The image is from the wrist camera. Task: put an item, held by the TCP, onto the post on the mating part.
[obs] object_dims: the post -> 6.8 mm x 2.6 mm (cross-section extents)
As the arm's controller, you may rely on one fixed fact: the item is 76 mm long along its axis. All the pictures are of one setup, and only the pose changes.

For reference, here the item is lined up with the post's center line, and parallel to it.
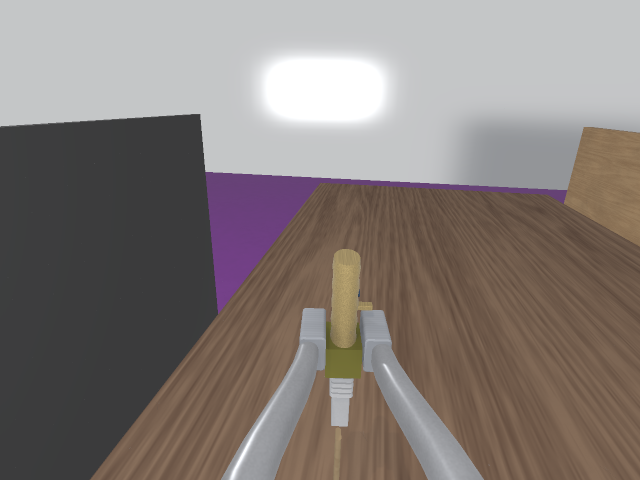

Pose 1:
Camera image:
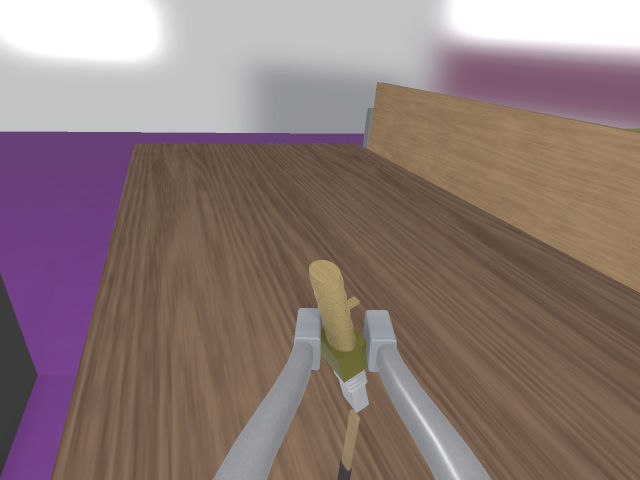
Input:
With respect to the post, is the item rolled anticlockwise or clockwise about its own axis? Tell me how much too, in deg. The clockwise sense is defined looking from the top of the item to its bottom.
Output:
1 deg anticlockwise
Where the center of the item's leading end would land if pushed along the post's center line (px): (352, 417)
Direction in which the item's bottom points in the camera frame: [0.20, 0.83, 0.53]
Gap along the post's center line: 11.7 mm

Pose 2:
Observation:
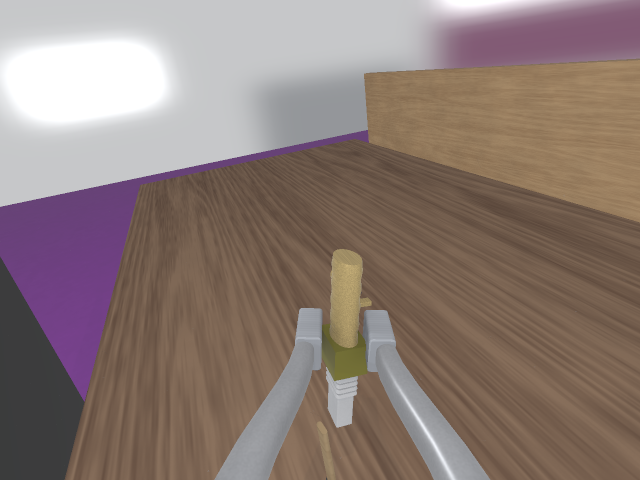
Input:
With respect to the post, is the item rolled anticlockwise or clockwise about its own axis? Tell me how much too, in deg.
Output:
10 deg clockwise
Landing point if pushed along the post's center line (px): (339, 417)
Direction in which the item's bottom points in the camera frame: [-0.02, 0.94, 0.35]
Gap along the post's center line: 0.9 mm

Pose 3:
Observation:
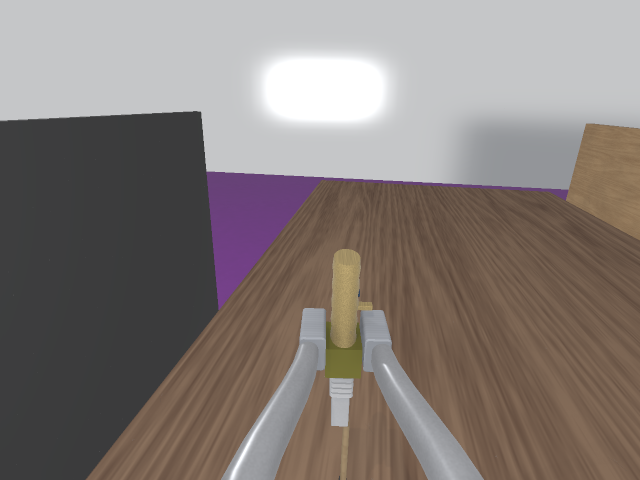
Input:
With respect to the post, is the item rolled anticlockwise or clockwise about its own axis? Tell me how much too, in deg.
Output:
0 deg
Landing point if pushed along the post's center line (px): (338, 420)
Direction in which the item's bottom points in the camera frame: [-0.02, 0.94, 0.35]
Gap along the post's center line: 2.5 mm

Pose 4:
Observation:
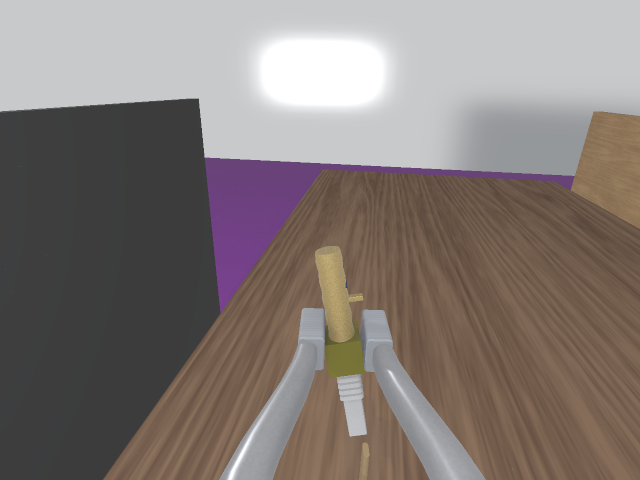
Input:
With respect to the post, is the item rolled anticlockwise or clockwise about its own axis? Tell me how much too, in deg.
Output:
0 deg
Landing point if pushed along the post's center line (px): (356, 441)
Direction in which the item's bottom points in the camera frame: [0.17, 0.97, 0.17]
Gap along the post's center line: 8.9 mm

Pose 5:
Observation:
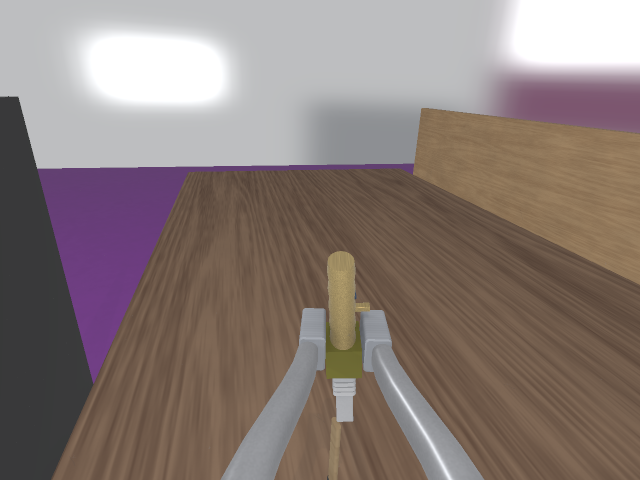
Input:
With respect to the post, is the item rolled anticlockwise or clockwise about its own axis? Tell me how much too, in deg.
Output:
22 deg clockwise
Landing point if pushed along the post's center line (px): (344, 417)
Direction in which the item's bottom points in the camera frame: [0.04, 0.91, 0.42]
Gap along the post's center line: 4.0 mm

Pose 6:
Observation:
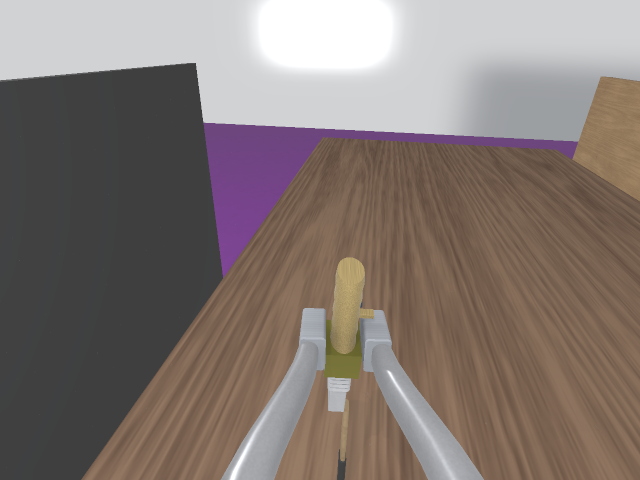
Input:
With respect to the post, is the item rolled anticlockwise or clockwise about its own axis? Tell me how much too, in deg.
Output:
0 deg
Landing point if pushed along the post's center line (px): (335, 406)
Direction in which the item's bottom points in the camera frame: [-0.05, 0.84, 0.54]
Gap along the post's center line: 4.1 mm

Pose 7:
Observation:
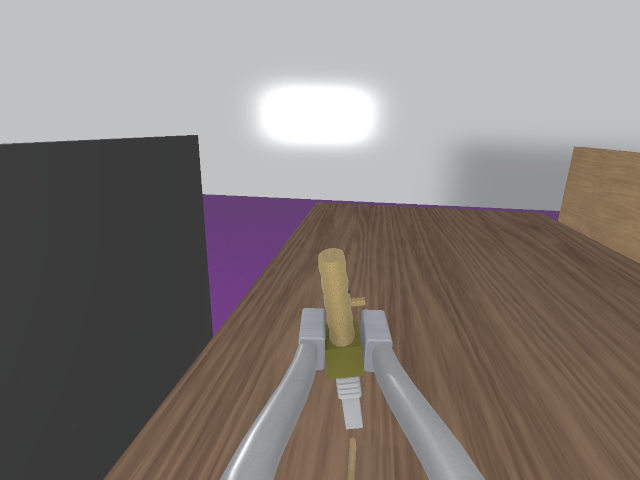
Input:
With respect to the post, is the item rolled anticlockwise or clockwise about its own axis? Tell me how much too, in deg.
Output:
1 deg clockwise
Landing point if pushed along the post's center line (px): (352, 436)
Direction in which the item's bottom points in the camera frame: [0.14, 0.94, 0.30]
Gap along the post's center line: 9.9 mm
